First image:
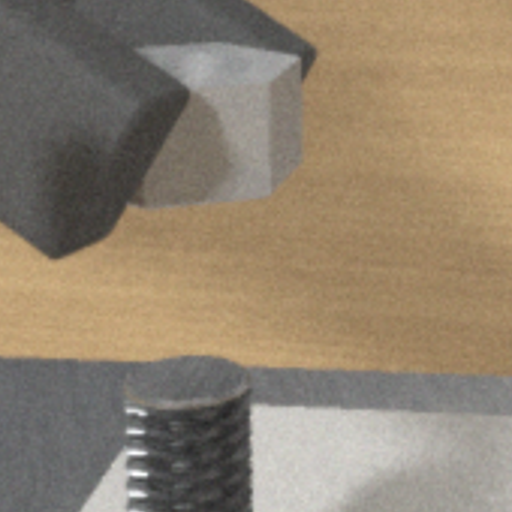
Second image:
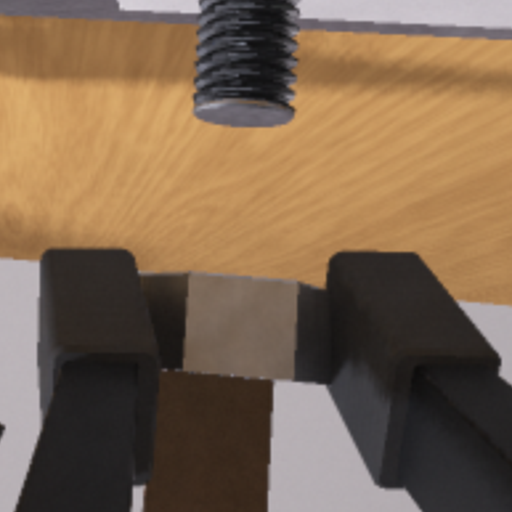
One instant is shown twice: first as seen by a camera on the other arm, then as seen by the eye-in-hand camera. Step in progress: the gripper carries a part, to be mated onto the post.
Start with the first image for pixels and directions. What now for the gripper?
It's lined up and straight, so slide it straight on.
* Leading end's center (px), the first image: [184, 176]
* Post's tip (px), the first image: [187, 377]
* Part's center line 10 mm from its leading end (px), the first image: [182, 67]
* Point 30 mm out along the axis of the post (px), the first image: [182, 55]
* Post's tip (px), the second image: [242, 117]
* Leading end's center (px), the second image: [233, 282]
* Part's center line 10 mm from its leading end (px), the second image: [227, 373]
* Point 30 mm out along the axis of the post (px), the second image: [227, 384]
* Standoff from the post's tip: 19 mm
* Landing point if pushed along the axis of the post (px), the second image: [242, 117]
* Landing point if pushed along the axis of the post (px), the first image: [187, 377]
